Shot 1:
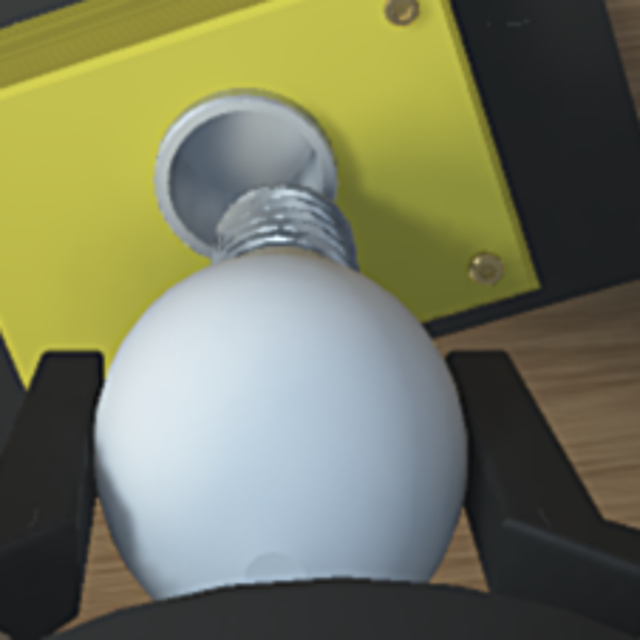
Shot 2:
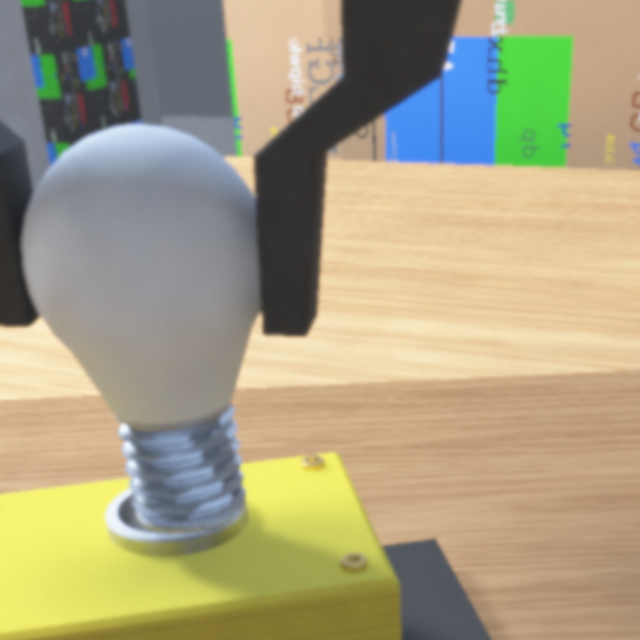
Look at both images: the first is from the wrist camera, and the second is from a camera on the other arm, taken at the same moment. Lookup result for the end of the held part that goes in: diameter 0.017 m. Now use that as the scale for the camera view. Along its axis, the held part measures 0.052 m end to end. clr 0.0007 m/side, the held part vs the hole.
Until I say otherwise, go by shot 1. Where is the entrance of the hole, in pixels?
(245, 183)
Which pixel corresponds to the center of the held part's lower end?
(284, 246)
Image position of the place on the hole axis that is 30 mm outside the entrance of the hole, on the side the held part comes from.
(242, 319)
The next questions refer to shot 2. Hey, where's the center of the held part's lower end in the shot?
(192, 509)
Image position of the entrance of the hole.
(176, 505)
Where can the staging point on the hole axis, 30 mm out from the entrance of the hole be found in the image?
(148, 314)
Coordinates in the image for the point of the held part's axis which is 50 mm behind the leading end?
(129, 148)
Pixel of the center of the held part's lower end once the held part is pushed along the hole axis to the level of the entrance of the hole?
(194, 526)
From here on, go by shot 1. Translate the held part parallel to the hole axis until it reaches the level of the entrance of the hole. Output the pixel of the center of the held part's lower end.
(283, 235)
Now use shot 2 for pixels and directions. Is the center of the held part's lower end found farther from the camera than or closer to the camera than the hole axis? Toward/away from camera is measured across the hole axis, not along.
closer
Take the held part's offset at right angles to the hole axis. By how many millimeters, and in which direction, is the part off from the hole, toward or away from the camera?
8 mm toward the camera
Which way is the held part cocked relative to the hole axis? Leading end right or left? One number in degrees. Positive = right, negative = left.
2
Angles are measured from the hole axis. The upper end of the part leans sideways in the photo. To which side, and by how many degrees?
Left, 2°
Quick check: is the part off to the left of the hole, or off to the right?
It's off to the right.
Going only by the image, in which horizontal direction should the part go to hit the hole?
Leftward
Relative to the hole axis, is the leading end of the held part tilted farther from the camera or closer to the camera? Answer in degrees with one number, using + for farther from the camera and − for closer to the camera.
-1
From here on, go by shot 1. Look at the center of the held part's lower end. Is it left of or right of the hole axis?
right
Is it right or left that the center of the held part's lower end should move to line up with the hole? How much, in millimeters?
left, 4 mm
